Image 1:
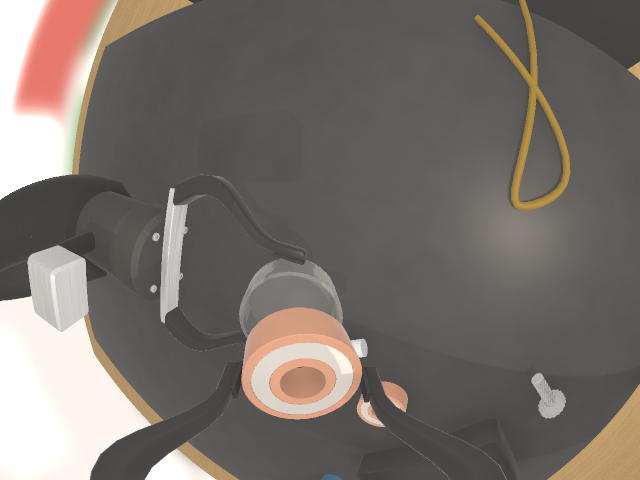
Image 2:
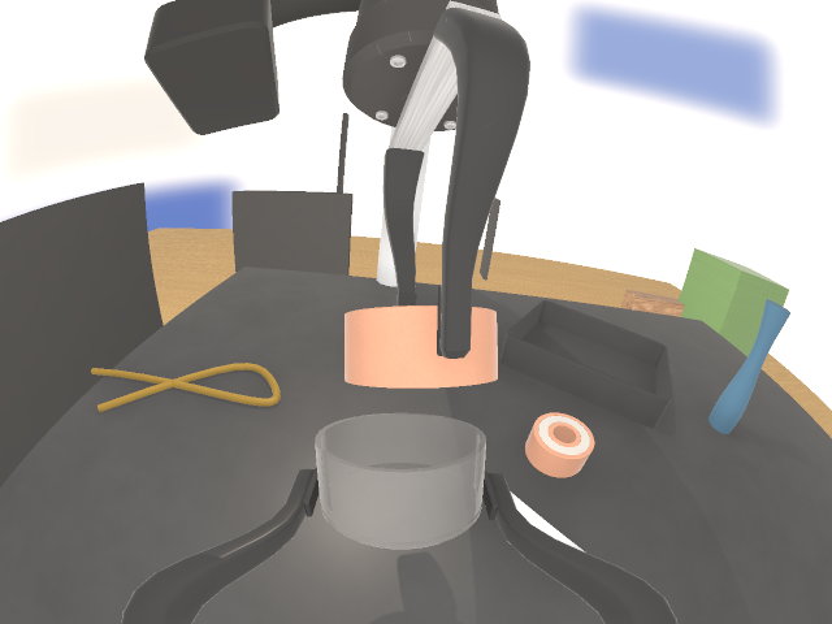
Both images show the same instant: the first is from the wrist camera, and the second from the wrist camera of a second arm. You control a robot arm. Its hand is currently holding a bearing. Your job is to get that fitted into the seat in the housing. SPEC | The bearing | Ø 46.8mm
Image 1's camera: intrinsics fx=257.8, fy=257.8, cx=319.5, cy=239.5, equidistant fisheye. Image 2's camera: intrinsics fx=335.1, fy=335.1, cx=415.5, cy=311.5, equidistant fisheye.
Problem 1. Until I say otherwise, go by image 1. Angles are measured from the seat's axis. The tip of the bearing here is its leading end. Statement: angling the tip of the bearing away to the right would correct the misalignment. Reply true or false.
true
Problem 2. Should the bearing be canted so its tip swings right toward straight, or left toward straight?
Right
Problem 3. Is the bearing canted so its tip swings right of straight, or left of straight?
Left
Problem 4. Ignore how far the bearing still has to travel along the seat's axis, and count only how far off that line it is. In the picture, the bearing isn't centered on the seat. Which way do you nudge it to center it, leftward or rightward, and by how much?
Leftward, 3.5 mm
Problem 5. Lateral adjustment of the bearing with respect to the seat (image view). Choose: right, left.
Left
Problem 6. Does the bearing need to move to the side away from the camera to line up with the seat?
No
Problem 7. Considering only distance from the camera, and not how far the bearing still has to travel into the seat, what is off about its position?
It is too far from the camera
